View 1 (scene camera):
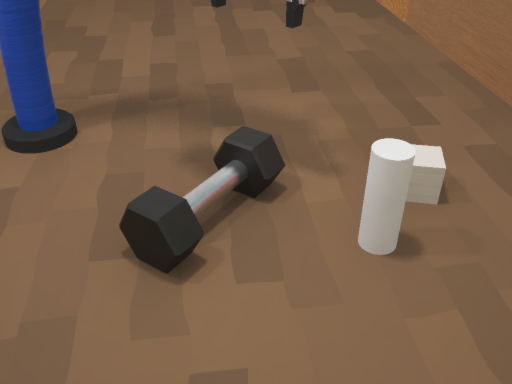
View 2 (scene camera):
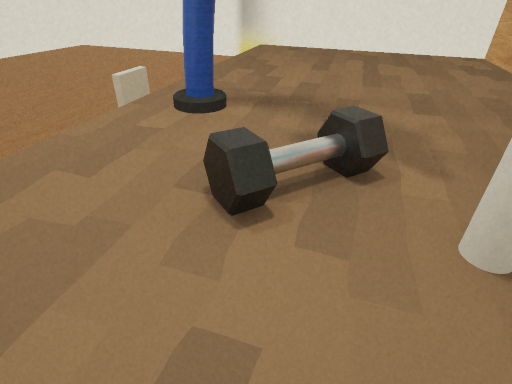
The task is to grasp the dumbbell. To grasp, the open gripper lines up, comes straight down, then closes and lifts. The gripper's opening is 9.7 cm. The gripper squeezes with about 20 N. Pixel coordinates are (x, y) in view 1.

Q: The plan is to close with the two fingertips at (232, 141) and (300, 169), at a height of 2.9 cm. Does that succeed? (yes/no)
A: no
